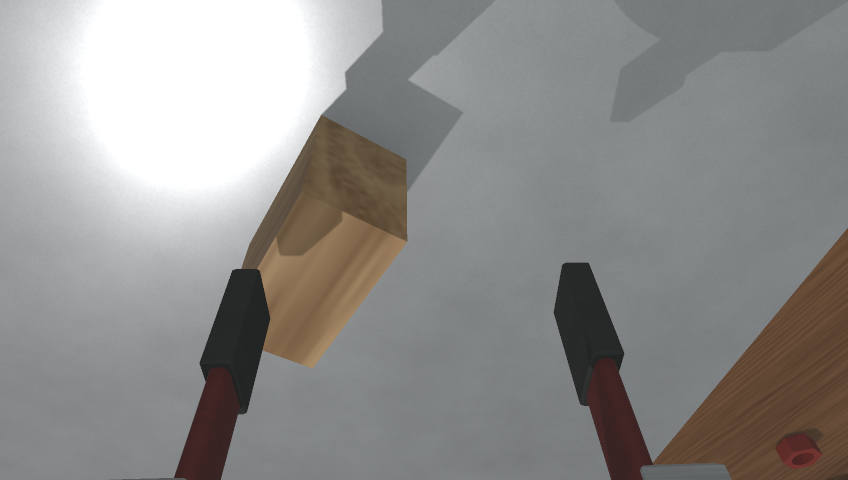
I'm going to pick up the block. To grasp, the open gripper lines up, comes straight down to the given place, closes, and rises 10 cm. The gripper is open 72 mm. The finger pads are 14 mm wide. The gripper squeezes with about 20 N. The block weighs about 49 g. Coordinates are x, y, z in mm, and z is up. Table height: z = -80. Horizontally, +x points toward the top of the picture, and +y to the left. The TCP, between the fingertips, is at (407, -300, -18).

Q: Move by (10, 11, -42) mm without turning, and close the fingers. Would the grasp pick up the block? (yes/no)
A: no
